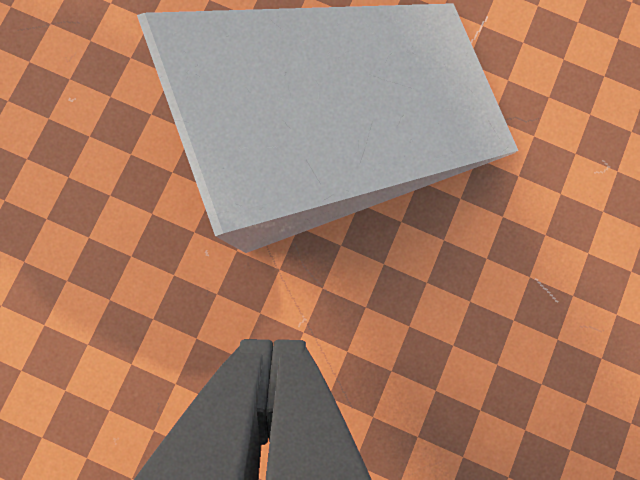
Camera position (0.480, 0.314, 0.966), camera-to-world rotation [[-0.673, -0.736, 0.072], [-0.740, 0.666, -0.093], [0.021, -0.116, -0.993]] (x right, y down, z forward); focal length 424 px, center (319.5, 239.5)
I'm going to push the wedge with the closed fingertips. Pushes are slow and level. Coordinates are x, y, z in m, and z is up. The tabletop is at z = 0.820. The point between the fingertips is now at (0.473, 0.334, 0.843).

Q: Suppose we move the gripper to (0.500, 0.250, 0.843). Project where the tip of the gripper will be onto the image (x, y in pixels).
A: (422, 99)

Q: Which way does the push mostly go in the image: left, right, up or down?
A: up

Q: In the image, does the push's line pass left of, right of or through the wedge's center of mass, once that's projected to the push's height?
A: Right of it

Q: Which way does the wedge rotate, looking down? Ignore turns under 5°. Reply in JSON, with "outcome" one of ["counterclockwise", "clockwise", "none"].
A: {"outcome": "counterclockwise"}
